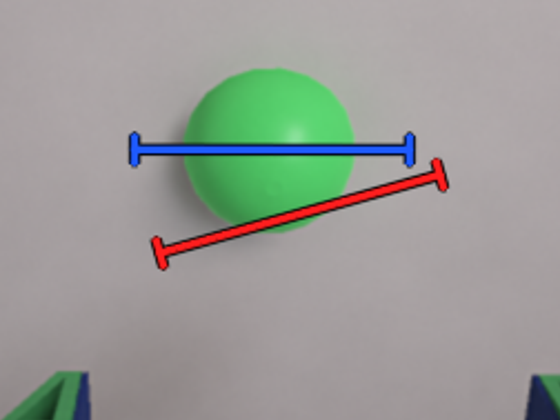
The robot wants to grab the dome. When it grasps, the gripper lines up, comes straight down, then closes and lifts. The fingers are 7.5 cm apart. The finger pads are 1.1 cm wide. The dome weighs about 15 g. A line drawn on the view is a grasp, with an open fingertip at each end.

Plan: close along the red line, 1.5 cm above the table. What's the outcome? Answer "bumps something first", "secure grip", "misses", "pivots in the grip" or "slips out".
slips out
